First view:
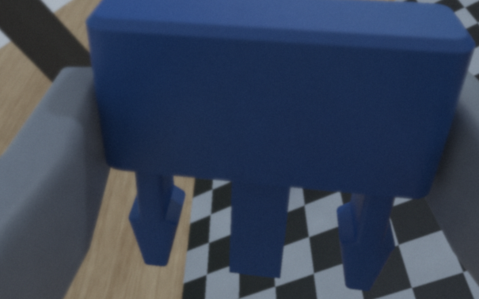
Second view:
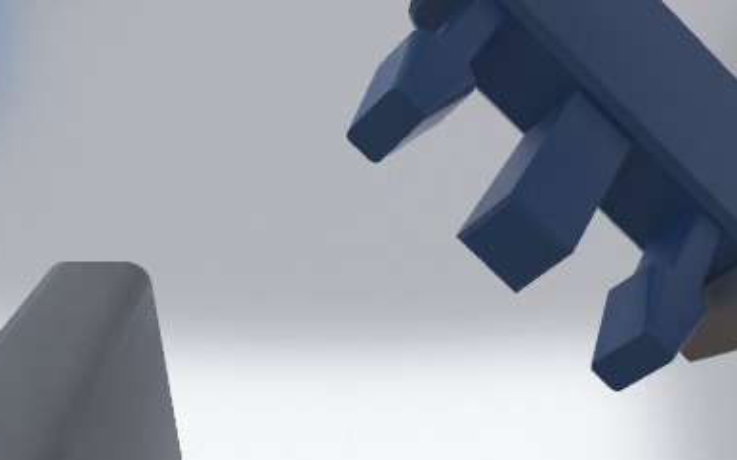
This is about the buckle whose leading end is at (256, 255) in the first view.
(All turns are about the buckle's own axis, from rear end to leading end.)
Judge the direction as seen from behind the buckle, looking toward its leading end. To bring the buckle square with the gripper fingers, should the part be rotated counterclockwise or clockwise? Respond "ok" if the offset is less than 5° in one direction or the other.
Counterclockwise
